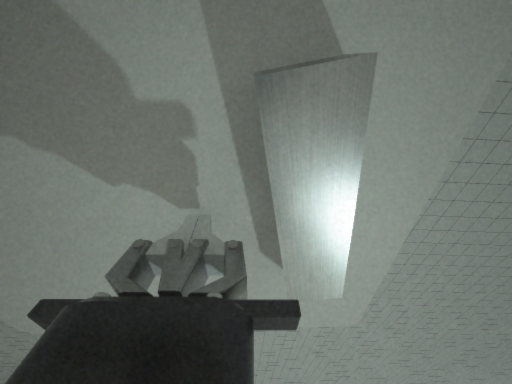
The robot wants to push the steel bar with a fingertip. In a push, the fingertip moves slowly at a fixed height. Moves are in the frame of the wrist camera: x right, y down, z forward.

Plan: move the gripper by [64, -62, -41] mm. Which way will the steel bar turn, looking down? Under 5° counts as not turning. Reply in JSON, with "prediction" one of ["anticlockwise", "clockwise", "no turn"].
{"prediction": "clockwise"}

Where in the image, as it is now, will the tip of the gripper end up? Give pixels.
[353, 66]

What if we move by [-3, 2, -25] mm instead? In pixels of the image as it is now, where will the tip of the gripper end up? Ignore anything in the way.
[177, 238]

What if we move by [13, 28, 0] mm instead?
[224, 275]
